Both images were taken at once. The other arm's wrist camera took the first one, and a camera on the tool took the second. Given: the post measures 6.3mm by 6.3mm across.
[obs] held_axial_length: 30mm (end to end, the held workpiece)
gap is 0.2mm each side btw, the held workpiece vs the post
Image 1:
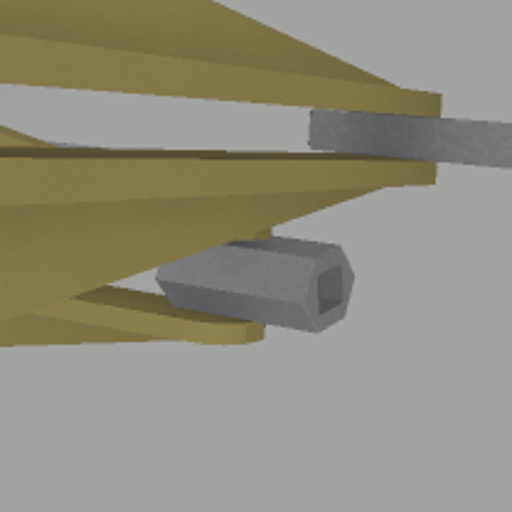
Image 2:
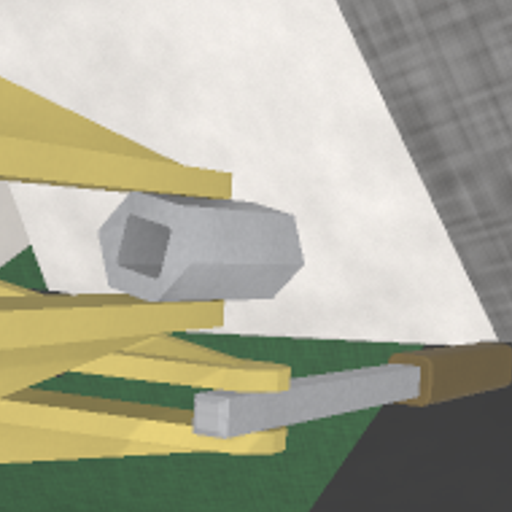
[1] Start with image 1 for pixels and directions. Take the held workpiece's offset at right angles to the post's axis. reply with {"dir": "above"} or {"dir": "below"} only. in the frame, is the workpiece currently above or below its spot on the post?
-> {"dir": "below"}
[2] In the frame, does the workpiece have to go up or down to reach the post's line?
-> It has to go up in the frame.
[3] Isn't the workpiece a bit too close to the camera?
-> No
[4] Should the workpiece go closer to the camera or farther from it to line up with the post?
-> Closer
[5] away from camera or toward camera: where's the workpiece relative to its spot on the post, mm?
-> away from camera, 11.8 mm
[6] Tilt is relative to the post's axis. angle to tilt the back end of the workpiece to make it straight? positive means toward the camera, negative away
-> +2°
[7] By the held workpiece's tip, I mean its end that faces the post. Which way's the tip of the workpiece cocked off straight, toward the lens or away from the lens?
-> Toward
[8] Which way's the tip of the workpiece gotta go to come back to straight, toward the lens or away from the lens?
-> Away
